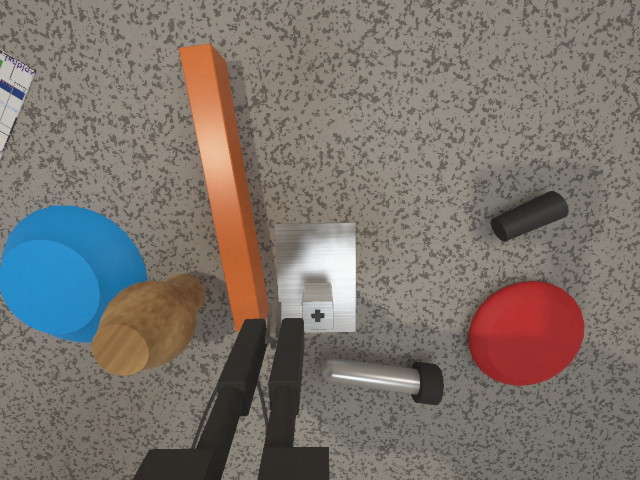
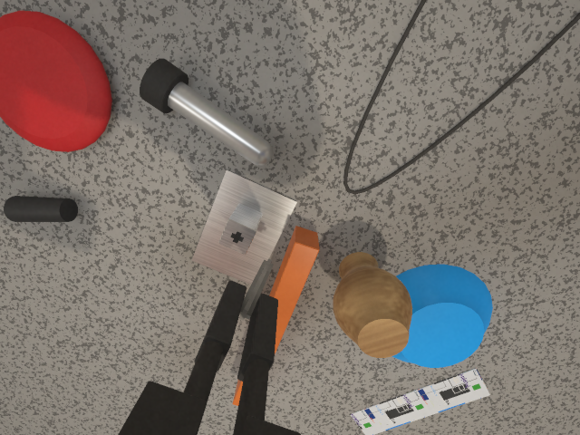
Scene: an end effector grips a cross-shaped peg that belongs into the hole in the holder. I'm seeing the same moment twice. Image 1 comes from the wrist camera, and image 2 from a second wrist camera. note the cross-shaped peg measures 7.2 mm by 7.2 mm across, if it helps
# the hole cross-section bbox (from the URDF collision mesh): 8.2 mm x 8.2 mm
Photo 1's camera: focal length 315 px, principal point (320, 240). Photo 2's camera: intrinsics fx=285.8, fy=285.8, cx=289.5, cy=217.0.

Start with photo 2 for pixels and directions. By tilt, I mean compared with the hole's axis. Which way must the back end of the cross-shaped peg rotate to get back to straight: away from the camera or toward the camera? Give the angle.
Toward the camera, 4°

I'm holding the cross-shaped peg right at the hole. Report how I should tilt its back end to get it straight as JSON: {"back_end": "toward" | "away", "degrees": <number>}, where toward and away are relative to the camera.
{"back_end": "toward", "degrees": 4}

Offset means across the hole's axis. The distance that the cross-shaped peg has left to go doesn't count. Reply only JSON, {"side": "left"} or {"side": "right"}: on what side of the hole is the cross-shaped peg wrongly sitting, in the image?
{"side": "right"}

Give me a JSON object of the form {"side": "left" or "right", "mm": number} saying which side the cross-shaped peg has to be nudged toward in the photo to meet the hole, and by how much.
{"side": "left", "mm": 25}

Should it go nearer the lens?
Yes

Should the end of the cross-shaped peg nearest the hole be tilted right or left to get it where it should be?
left

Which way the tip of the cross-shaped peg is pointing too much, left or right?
It points too much to the right.

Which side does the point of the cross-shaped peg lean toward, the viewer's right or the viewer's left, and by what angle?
The viewer's right, 7°
